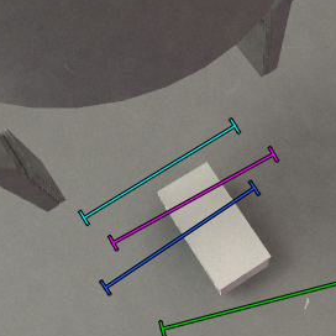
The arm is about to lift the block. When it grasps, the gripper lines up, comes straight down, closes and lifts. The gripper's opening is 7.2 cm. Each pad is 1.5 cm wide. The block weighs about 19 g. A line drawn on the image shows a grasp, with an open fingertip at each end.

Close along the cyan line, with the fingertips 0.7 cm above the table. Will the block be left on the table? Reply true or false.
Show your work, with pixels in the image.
Open fingertips: [83, 217] and [234, 125]
Way in: clear.
Between the pads: nothing. They close 0.4 cm to the side of it.
Answer: true
